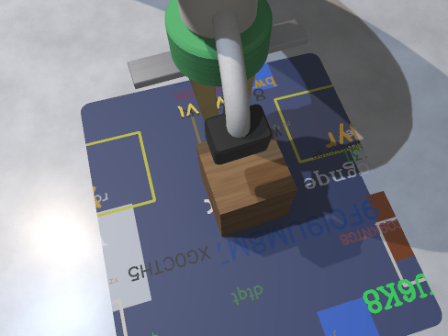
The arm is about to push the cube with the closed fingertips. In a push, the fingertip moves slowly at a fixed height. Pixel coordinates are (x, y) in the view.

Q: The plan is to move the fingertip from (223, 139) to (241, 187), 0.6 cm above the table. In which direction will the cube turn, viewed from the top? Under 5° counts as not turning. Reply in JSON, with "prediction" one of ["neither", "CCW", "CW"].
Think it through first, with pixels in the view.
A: In the view, it goes mostly down.
The center of mass is at (244, 182). Projected to the push's height, it's at (243, 193).
The push's line passes through the center of mass.
Pushing down, through the center of mass, slides it with almost no turn.
Answer: {"prediction": "neither"}
